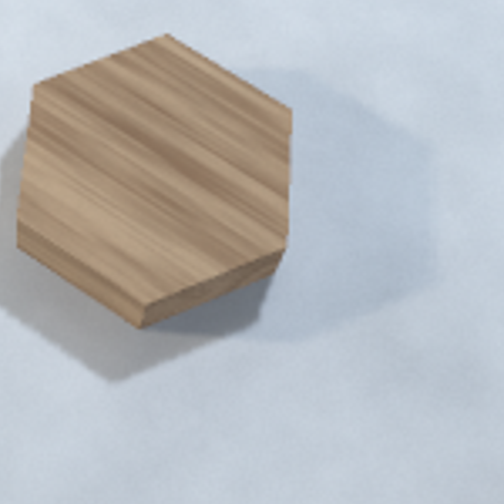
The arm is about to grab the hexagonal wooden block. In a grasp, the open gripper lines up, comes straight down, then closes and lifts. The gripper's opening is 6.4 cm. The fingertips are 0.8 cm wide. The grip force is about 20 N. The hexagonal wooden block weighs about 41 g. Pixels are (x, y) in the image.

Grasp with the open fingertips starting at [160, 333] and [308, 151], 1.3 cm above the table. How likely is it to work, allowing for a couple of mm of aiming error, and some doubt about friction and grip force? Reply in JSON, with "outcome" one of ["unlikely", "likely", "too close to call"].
{"outcome": "unlikely"}
